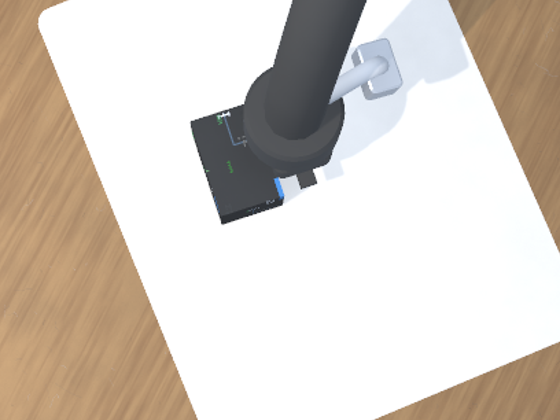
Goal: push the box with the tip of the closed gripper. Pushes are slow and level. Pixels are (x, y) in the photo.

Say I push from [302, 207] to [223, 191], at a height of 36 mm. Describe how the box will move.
It slides, and turns clockwise by about 50° (seen from above).
